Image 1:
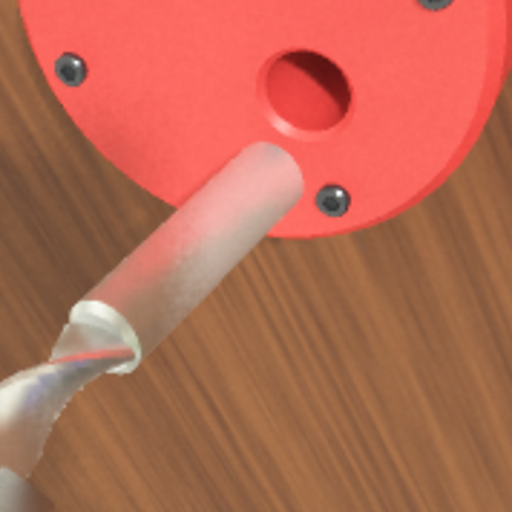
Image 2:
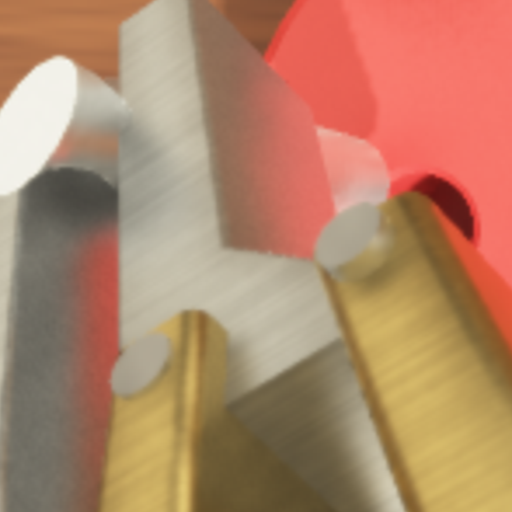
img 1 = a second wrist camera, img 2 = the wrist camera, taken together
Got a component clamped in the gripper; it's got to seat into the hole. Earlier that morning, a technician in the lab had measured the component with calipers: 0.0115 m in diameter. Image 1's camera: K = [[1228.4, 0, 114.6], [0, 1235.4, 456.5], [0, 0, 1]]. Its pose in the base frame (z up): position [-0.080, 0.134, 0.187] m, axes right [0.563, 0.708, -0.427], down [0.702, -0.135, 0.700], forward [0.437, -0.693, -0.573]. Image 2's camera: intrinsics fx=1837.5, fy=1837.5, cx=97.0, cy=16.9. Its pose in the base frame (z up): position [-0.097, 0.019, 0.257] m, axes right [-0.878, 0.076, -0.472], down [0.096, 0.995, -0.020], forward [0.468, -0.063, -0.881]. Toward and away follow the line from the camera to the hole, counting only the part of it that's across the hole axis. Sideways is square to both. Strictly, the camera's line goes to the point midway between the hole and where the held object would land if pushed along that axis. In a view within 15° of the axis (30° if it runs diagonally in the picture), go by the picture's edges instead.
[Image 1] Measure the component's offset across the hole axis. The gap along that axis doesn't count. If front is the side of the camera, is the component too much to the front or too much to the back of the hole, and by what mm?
Too much to the back, 8.8 mm.
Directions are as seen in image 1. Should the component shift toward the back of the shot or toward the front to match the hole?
Toward the front
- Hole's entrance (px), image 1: [304, 96]
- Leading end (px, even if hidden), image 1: [273, 173]
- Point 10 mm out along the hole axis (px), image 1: [281, 133]
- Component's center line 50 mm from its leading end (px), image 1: [83, 358]
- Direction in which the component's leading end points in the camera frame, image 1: [0.56, -0.60, 0.56]
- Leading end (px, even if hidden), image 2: [345, 182]
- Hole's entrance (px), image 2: [419, 226]
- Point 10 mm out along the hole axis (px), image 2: [393, 232]
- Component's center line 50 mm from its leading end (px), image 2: [233, 162]
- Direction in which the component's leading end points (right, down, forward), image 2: [0.35, 0.12, 0.93]
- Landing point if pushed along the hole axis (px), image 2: [367, 178]
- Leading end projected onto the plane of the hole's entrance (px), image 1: [291, 144]
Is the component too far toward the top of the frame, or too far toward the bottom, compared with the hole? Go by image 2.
Too far toward the top
